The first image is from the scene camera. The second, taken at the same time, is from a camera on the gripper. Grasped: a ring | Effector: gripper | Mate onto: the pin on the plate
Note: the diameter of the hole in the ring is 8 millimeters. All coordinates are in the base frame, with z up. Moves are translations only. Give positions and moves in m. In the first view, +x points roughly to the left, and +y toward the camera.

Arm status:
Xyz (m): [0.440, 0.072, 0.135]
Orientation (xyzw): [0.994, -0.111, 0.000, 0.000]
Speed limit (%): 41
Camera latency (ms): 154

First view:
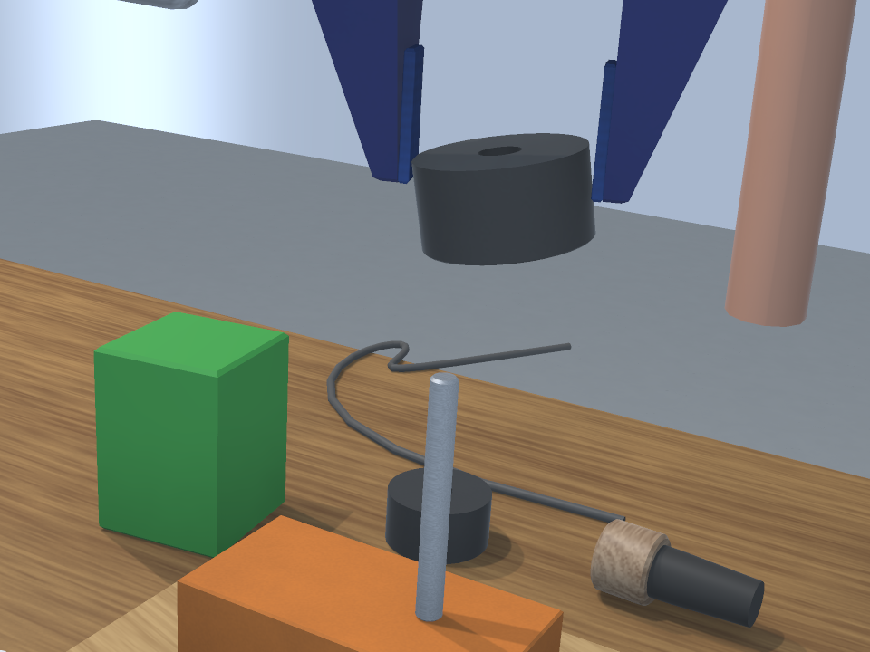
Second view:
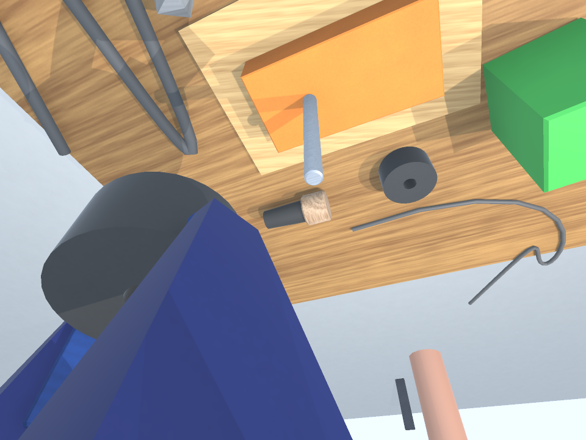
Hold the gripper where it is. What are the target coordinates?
[0.440, 0.072, 0.135]
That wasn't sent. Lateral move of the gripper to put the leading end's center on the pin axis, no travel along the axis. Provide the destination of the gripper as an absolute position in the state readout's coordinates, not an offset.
[0.447, 0.037, 0.135]
